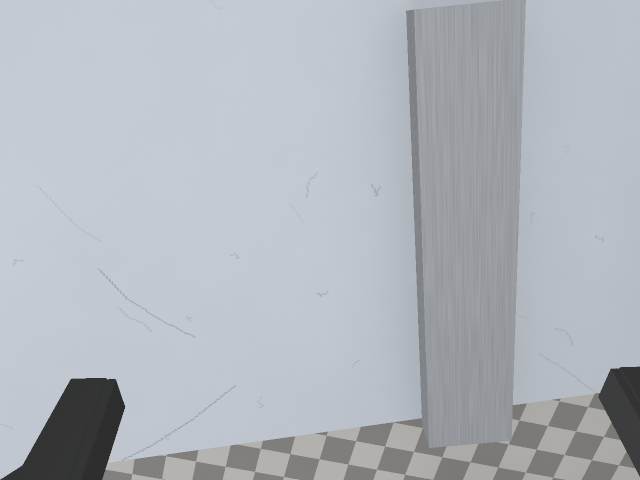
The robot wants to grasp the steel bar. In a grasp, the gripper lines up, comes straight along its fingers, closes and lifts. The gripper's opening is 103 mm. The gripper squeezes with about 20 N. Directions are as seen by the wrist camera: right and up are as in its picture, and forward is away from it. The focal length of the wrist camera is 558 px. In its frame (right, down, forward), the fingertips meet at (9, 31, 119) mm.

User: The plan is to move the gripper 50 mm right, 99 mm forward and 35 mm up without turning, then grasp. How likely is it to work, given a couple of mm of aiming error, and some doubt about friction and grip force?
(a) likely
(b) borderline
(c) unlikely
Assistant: b

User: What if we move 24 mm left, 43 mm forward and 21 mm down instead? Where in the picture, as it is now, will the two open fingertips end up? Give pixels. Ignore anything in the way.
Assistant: (89, 422) and (444, 415)

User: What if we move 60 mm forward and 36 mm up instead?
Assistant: (187, 229) and (508, 224)

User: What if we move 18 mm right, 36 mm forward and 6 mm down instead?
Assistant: (231, 379) and (600, 372)
